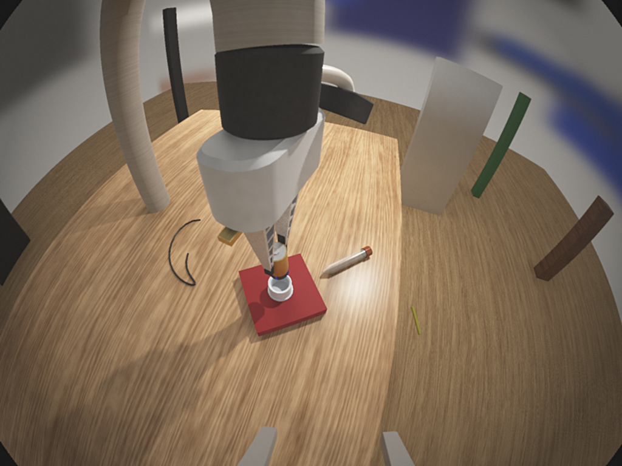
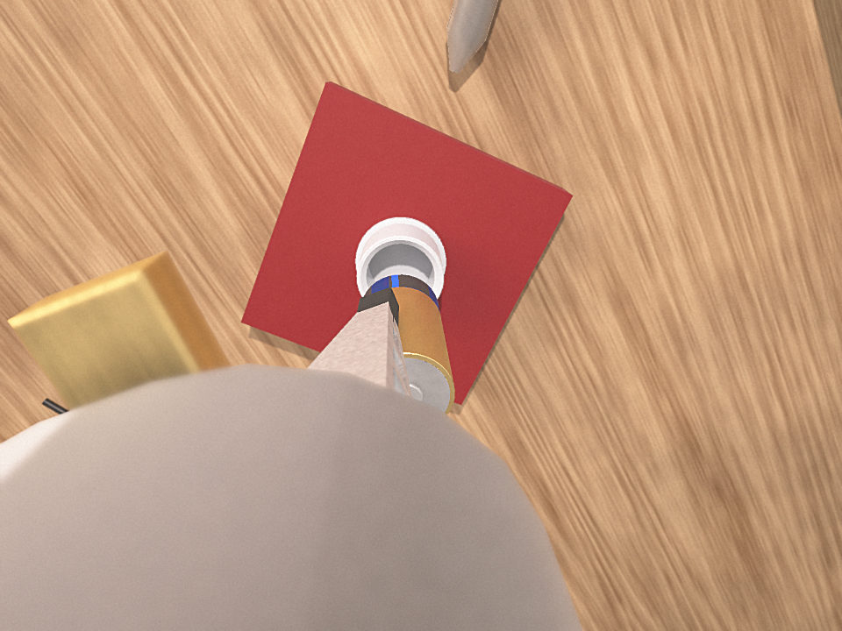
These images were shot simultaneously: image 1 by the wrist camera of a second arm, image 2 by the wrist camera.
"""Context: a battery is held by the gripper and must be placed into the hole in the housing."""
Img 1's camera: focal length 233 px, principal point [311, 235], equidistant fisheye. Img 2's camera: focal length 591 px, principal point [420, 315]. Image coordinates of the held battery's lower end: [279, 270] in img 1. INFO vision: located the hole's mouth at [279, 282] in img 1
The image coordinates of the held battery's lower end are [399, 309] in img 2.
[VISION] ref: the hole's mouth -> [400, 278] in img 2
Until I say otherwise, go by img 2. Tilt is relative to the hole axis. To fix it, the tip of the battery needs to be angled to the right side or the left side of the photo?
It needs to be angled to the right side.
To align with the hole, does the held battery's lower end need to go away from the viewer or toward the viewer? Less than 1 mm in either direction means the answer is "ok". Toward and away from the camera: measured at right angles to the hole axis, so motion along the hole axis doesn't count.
ok
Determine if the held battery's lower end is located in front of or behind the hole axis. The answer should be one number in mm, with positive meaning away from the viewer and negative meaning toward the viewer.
-0.1
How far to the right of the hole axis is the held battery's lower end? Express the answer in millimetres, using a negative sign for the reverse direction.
0.1
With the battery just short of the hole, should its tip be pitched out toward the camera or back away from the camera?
Back away from the camera
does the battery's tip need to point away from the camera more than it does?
yes
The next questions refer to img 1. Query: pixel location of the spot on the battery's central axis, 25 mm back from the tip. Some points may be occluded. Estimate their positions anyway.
[277, 261]
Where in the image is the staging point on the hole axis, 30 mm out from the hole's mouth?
[279, 271]
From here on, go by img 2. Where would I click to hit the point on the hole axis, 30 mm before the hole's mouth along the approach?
[399, 307]
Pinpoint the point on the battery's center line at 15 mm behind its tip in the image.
[401, 331]
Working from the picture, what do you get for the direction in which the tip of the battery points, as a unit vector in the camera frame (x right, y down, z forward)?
[-0.06, -0.46, 0.89]
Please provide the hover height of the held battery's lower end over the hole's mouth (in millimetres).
32.7 mm
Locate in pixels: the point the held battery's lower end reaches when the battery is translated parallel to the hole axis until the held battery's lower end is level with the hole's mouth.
[400, 278]
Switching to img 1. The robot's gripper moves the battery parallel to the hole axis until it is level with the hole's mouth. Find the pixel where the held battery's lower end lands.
[279, 282]
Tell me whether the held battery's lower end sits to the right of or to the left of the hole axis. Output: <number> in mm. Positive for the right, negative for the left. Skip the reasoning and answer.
0.1
